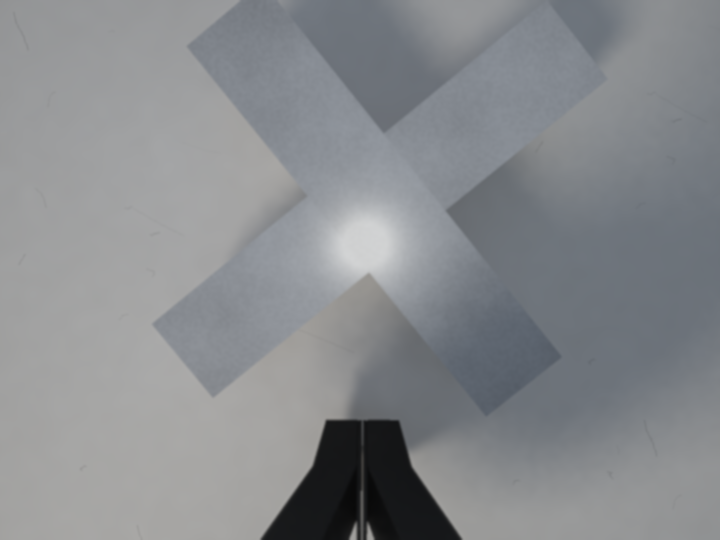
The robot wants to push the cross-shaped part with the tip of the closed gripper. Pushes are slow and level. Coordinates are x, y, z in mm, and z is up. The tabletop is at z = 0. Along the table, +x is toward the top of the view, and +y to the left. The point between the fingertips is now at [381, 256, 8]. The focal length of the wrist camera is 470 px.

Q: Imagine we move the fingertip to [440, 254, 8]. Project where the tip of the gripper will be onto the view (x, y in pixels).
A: [370, 228]

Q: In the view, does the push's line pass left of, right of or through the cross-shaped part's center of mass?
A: Through it

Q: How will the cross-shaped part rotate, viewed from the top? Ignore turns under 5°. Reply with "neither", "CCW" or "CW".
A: neither
